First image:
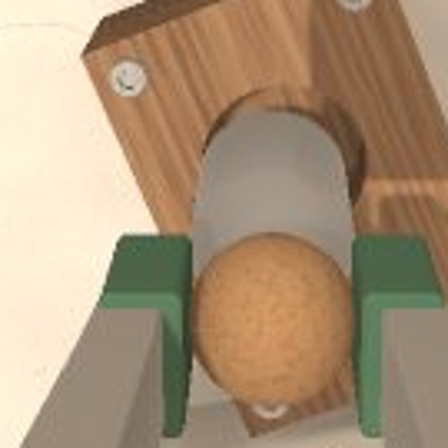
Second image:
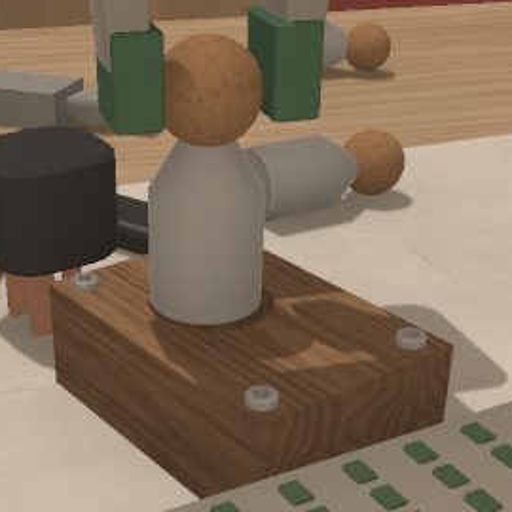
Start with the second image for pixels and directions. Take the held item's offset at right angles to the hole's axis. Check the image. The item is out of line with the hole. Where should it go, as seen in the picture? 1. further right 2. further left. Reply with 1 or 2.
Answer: 1

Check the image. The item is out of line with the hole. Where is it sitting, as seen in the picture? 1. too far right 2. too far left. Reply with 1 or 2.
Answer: 2

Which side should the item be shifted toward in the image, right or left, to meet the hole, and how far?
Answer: Right, 1.3 mm

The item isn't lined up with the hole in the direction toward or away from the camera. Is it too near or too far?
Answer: Too near

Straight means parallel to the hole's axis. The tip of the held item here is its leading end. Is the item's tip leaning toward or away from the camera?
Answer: It's leaning away from the camera.

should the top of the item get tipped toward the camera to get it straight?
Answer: no
